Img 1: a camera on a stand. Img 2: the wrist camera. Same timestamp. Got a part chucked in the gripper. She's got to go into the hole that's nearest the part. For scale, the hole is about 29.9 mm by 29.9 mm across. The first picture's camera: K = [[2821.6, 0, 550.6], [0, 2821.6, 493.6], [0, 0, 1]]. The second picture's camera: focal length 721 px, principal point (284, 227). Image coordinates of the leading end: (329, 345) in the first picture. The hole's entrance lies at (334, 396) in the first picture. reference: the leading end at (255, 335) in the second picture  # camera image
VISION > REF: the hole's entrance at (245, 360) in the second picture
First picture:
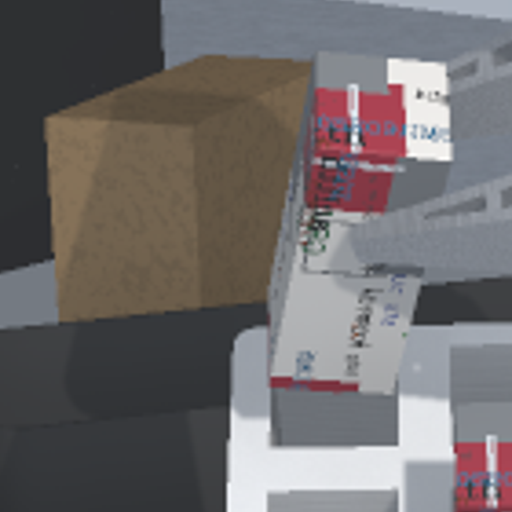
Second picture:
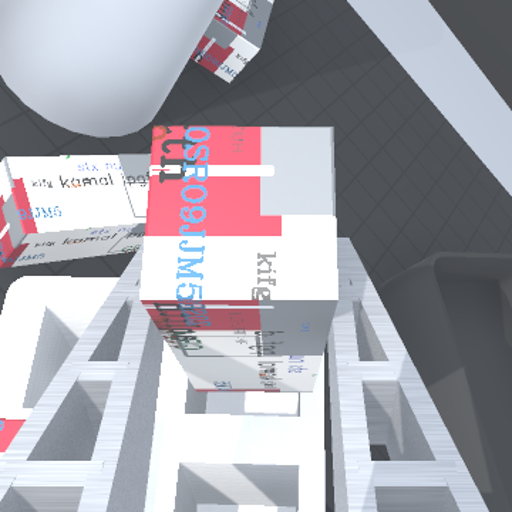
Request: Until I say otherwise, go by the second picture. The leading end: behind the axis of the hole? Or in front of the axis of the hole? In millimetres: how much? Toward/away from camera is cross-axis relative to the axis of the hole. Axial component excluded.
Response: 0 mm
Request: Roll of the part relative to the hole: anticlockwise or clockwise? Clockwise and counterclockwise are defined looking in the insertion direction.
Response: anticlockwise
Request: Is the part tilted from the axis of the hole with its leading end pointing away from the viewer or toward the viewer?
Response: away
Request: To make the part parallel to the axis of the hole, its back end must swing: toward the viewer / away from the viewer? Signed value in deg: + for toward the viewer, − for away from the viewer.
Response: -11
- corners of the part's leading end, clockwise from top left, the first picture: (270, 295), (385, 305), (389, 396), (270, 387)
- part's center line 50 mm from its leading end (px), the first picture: (361, 200)
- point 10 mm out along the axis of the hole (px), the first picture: (332, 370)
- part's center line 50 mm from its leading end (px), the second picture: (248, 272)
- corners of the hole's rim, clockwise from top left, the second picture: (195, 309), (301, 312), (299, 416), (184, 413)
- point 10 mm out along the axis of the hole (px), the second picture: (243, 345)
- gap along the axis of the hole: 15 mm
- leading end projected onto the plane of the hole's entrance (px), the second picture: (257, 359)
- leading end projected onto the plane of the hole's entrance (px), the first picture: (332, 385)
